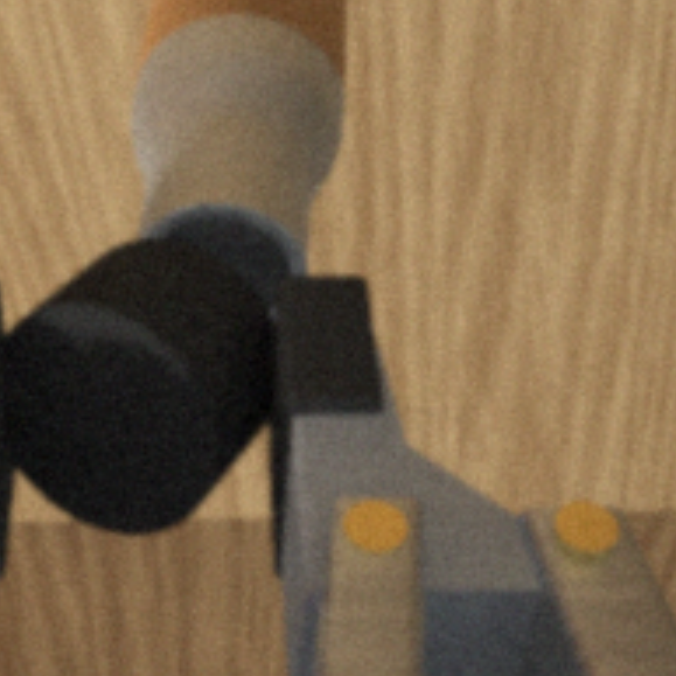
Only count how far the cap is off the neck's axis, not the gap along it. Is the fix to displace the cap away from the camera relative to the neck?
Yes

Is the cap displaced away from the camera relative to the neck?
No

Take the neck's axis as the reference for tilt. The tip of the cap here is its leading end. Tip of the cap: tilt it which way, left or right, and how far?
21.6° to the left

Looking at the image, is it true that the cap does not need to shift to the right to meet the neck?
No

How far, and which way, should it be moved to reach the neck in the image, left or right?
3.3 mm right

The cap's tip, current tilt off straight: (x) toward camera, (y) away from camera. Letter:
y

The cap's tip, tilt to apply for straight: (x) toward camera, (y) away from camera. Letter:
x
